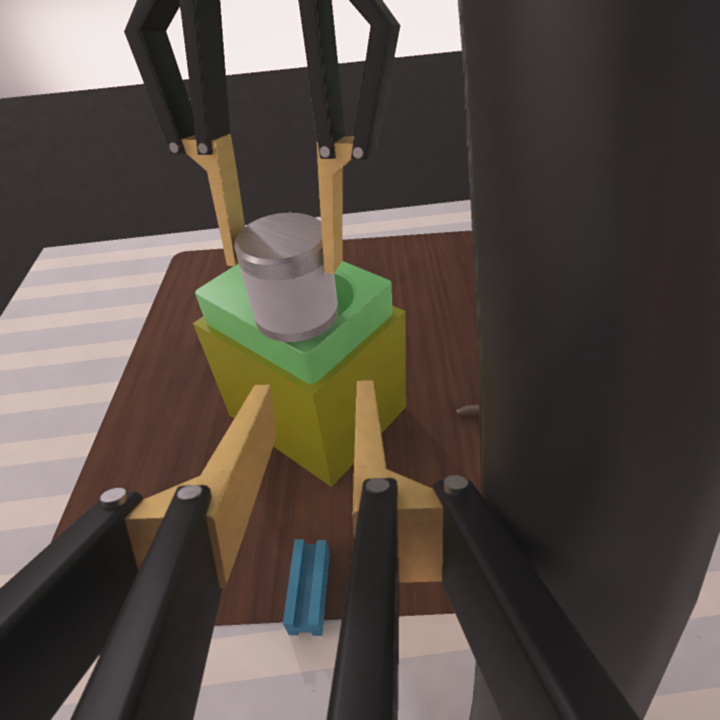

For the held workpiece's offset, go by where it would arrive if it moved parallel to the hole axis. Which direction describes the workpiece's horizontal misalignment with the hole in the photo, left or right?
Left

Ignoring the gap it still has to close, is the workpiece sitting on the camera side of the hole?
Yes
